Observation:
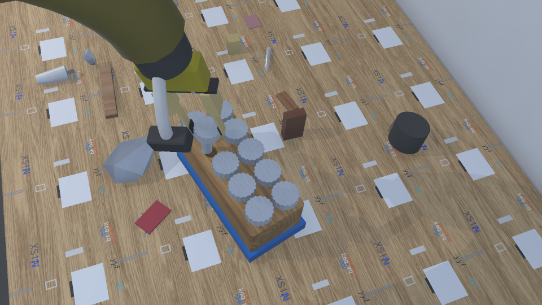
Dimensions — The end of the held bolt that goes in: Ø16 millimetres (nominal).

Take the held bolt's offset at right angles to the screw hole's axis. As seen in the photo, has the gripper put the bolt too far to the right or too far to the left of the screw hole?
It has put it too far to the left.
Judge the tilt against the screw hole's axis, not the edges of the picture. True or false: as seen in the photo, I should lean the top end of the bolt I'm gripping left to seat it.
True
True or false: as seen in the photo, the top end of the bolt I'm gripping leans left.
False
